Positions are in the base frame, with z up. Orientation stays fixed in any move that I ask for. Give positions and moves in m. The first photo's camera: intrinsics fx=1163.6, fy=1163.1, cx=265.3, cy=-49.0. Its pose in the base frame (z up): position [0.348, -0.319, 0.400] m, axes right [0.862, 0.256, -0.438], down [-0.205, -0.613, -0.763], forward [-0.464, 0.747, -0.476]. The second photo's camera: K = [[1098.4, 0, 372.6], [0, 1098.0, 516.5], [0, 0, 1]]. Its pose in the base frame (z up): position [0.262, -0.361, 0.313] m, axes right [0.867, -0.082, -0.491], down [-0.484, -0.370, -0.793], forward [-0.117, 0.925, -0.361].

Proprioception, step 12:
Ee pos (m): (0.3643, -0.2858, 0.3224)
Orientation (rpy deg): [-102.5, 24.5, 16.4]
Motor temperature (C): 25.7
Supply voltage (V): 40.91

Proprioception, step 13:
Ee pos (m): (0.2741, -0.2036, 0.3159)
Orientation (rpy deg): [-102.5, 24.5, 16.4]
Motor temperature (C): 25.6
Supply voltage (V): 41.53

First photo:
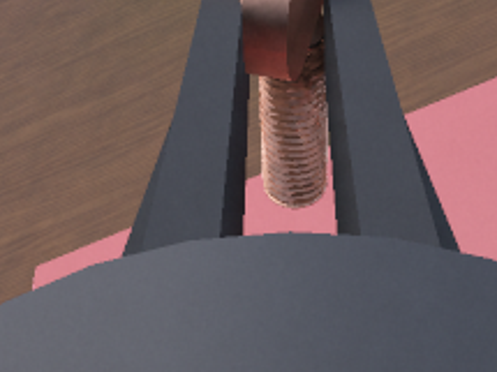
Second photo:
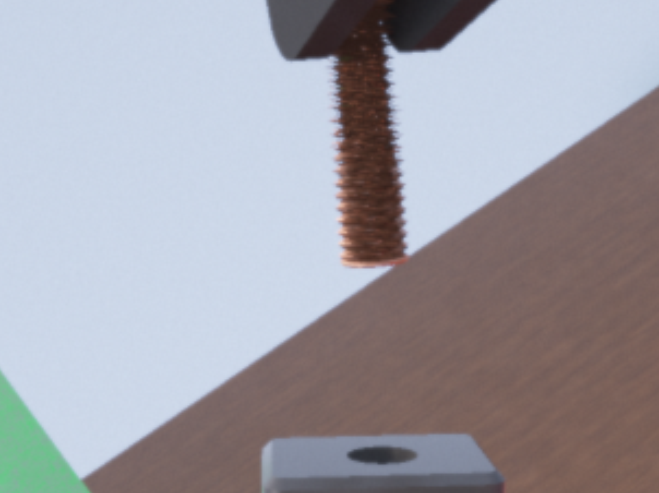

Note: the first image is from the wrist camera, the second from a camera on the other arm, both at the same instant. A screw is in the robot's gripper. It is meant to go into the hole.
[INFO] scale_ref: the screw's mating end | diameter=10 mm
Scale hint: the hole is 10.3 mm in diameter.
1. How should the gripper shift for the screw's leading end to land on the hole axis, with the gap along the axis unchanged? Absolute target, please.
(0.2749, -0.2068, 0.3157)
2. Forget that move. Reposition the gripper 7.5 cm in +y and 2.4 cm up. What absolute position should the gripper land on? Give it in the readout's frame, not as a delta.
(0.2741, -0.1286, 0.3399)
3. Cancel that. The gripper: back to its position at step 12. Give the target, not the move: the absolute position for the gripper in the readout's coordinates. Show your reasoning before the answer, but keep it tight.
Now at (0.2741, -0.2036, 0.3159)
Move by (0.0902, -0.0822, 0.0065)
x: 0.2741 + 0.0902 = 0.3643
y: -0.2036 - 0.0822 = -0.2858
z: 0.3159 + 0.0065 = 0.3224
Final answer: (0.3643, -0.2858, 0.3224)
